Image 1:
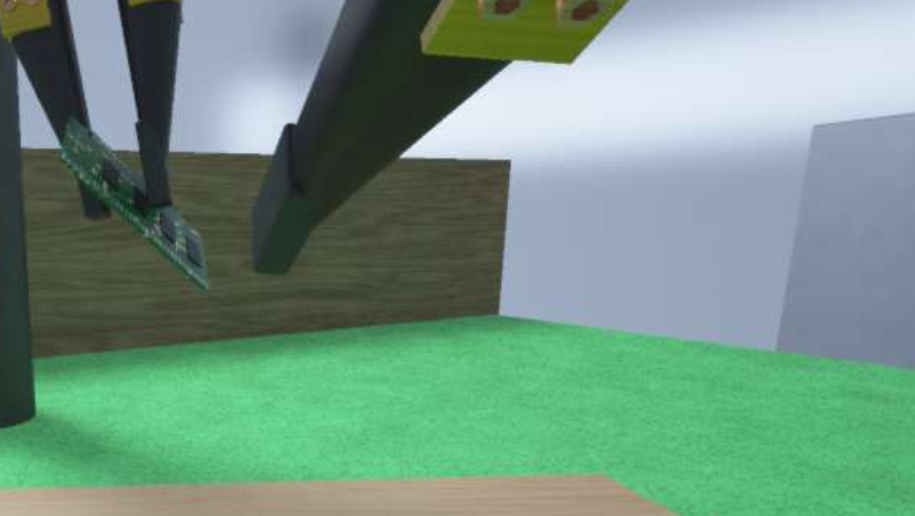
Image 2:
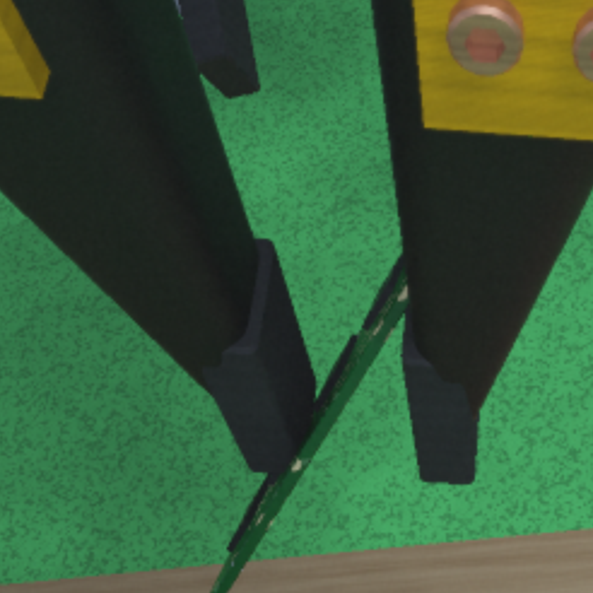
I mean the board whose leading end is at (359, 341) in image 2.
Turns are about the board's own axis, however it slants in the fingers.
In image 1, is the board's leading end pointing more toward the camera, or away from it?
Toward
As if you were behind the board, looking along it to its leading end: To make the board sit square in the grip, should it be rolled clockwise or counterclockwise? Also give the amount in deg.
Counterclockwise, 31.9°
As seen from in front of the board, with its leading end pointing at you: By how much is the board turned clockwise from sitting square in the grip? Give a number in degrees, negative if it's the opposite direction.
-31.9
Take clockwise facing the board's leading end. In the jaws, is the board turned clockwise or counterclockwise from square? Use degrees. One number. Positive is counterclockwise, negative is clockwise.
31.9
